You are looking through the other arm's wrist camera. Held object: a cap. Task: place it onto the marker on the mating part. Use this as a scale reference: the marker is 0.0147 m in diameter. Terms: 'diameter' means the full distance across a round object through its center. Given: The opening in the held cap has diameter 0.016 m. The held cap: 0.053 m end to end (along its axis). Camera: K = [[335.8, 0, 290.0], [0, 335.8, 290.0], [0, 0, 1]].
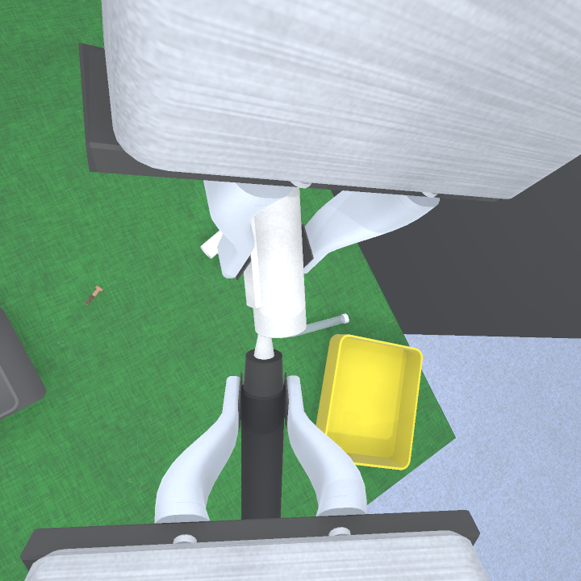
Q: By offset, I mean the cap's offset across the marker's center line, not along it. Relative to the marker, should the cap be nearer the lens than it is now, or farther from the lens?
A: Nearer
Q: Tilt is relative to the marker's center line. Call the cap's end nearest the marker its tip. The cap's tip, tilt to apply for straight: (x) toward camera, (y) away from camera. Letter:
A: x
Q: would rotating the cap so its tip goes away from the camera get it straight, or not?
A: no
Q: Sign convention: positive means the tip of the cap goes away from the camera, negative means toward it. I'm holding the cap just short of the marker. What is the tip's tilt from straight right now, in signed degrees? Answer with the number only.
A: 2
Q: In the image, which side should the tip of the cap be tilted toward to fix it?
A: Left
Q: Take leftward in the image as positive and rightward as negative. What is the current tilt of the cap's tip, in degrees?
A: -6°
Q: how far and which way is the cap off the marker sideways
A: 5.8 mm right
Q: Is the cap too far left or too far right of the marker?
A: right
